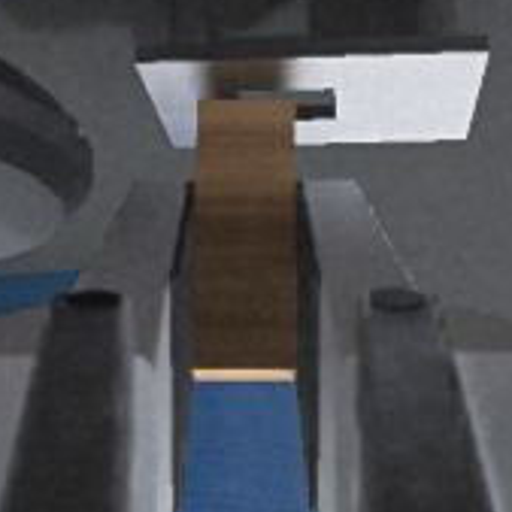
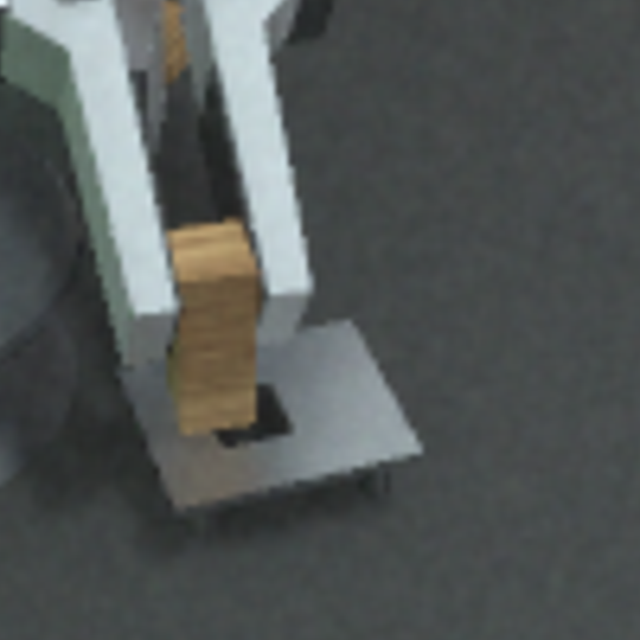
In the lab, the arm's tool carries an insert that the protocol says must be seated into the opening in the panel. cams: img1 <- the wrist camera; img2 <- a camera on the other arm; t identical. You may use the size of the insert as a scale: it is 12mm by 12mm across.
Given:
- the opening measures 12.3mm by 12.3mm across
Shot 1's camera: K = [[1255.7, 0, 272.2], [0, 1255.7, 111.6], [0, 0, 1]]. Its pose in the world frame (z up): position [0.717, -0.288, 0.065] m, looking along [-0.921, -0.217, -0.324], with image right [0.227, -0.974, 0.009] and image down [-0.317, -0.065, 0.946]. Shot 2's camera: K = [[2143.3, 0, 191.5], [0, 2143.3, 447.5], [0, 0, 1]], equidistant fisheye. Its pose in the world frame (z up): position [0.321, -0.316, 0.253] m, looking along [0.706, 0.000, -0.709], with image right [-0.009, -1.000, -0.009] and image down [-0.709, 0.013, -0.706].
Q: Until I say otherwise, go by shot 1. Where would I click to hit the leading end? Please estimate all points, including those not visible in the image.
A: [246, 114]
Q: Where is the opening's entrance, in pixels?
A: [288, 105]
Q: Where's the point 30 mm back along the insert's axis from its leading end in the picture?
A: [244, 354]
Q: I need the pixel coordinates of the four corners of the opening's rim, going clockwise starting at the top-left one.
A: [236, 91], [335, 88], [336, 119], [244, 122]
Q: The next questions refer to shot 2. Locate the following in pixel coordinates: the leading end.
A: [211, 402]
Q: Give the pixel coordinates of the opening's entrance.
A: [247, 415]
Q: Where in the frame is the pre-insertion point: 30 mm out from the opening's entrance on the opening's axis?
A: [248, 273]
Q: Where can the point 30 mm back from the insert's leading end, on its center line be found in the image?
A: [210, 263]
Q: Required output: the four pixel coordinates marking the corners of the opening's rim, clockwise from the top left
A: [199, 398], [271, 382], [295, 432], [222, 449]
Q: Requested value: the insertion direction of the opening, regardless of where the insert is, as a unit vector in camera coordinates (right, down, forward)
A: [0.01, 0.71, 0.71]
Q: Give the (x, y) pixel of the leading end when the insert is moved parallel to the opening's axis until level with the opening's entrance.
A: [211, 411]
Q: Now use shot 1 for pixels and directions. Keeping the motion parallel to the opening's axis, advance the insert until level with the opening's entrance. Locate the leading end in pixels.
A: [246, 100]
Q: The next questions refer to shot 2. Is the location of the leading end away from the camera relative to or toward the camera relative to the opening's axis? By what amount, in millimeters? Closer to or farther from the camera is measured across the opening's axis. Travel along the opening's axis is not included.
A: Away, 1 mm
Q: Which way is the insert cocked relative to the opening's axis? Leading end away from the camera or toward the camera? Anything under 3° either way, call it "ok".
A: ok
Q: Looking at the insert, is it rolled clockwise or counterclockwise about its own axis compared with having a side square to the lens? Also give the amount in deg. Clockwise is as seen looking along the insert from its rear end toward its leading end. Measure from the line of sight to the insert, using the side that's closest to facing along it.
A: Unclear from this view: probably between 1° clockwise and 28° counterclockwise. A closer look or another angle would help.
